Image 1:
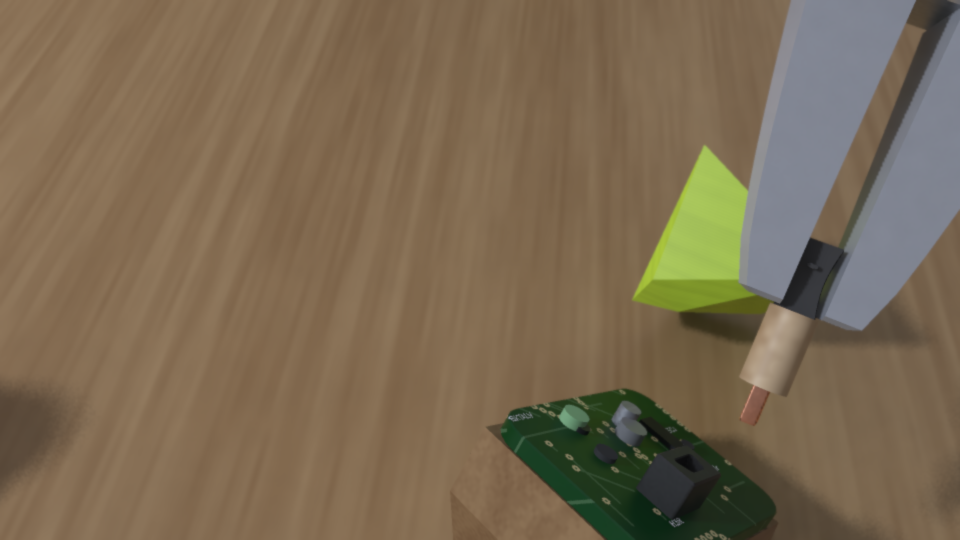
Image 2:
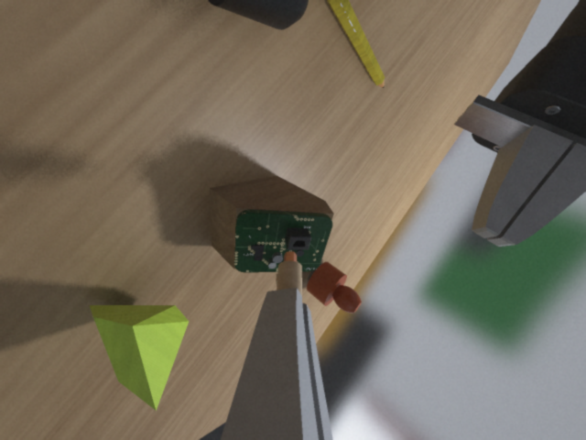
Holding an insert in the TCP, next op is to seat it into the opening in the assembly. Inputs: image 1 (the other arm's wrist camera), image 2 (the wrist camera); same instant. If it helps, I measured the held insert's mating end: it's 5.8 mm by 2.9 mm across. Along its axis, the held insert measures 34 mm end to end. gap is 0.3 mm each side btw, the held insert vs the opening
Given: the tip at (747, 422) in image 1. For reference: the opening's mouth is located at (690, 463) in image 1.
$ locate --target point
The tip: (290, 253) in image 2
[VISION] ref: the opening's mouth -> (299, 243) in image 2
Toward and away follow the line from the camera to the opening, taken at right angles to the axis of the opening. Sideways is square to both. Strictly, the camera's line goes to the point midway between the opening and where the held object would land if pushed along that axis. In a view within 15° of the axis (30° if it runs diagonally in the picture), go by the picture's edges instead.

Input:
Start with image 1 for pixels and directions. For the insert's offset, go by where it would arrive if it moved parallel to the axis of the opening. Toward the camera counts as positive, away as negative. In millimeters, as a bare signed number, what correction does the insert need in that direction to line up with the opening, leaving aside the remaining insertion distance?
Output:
6.2
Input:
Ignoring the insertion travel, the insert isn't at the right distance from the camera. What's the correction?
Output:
Bring it closer to the camera.
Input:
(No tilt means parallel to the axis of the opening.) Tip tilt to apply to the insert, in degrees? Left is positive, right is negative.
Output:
+10°
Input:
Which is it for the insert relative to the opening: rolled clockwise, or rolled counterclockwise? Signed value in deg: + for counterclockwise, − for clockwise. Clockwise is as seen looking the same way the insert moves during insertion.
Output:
14
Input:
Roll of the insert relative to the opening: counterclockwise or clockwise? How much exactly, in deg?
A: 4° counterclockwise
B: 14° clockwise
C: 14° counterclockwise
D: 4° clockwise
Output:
C
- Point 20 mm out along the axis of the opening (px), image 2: (309, 273)
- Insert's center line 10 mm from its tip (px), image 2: (289, 273)
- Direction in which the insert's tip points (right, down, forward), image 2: [0.01, -0.70, 0.71]
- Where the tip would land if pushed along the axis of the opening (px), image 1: (718, 466)
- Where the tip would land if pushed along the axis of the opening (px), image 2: (286, 239)
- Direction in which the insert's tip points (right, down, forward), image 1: [-0.37, 0.93, 0.08]
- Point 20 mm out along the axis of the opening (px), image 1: (749, 372)
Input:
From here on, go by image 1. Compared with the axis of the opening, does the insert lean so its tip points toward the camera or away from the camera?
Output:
Toward
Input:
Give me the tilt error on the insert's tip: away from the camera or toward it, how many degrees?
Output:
Toward the camera, 12°
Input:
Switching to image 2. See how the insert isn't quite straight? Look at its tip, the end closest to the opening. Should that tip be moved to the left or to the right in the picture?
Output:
Left
